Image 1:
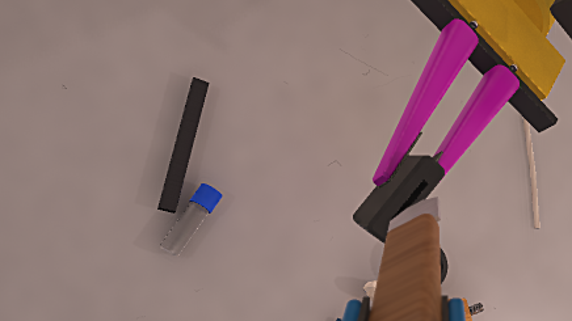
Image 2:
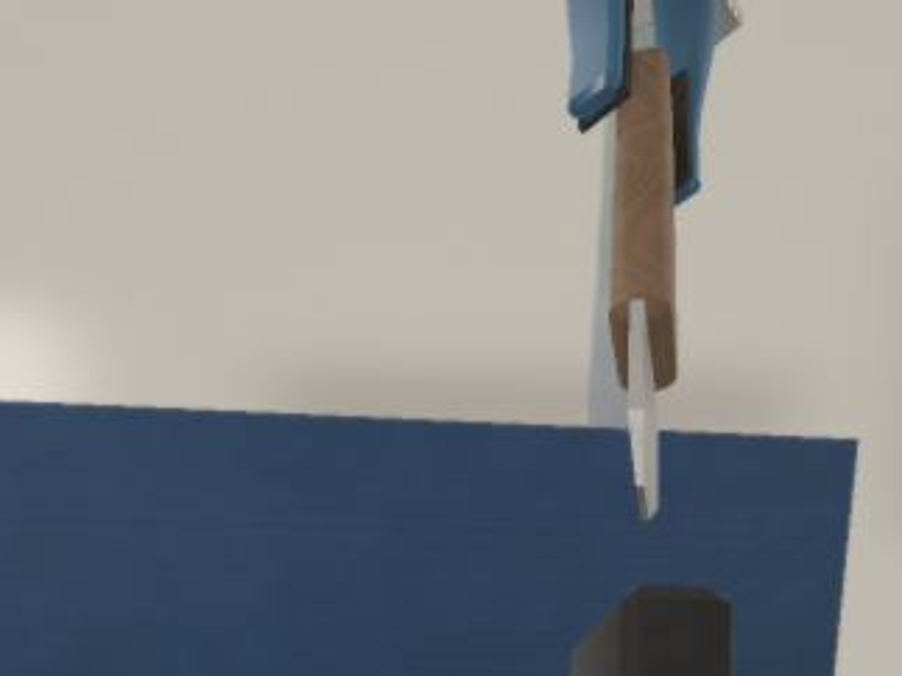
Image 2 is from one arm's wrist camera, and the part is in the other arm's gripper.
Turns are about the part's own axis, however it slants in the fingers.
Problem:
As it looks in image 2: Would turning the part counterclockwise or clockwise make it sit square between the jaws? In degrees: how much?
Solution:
28° counterclockwise
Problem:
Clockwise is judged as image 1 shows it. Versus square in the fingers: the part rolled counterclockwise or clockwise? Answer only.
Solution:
counterclockwise
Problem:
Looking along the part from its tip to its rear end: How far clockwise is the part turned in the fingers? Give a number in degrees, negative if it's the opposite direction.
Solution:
28
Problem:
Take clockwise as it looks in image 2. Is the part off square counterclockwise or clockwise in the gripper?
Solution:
clockwise
